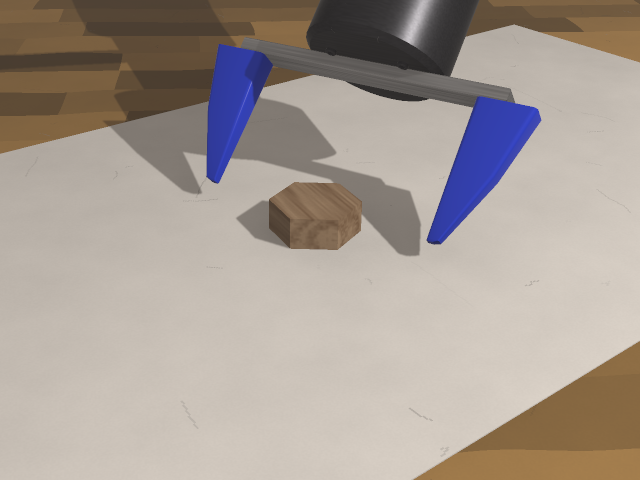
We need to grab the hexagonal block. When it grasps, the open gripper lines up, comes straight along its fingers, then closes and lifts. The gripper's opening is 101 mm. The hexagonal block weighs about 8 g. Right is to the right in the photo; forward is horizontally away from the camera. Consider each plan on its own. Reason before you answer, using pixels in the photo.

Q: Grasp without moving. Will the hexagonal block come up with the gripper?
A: Open fingertips: (216, 182) and (427, 241)
Their height above the table: 9 mm
Way in: clear.
The fingers overlap it by 10 mm from their tips.
Width at the pads: 33 mm
Once gripped, the pads press on it head-on.
Weight: about 8 g
Center of mass: (315, 215)
The pads can hold that.
Answer: Yes.

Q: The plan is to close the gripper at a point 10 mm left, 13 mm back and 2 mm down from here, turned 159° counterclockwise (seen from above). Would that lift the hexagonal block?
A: Open fingertips: (219, 186) and (374, 282)
Their height above the table: 6 mm
Way in: clear.
The fingers overlap it by 6 mm from their tips.
They only catch its edge, so the first finger pushes it aside.
Answer: No.

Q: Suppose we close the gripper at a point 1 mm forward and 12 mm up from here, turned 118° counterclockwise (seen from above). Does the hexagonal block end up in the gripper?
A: Open fingertips: (310, 243) and (319, 135)
Their height above the table: 20 mm
Way in: clear.
Between the pads: nothing. They close 7 mm to the side of it.
Answer: No

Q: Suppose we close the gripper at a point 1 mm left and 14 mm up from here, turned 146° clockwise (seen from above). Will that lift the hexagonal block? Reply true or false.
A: Open fingertips: (190, 181) and (436, 176)
Their height above the table: 23 mm
Way in: clear.
Between the pads: nothing. They close 11 mm short of it.
Answer: false

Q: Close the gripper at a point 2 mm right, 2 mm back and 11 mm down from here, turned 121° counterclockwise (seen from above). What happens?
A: Open fingertips: (317, 182) and (324, 301)
Their height above the table: -2 mm
Way in: a finger hits the table at (312, 297).
Answer: A finger hits the table on the way in.
